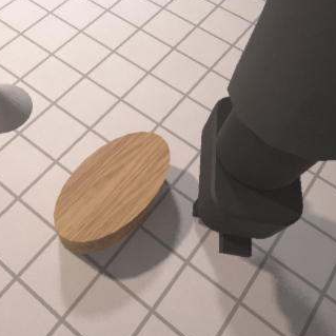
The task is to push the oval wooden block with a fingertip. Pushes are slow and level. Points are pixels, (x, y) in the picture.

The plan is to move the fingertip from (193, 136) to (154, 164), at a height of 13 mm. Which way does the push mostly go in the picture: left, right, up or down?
left

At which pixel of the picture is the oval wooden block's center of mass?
(113, 191)

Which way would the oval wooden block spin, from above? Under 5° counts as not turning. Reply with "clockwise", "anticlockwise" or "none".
none
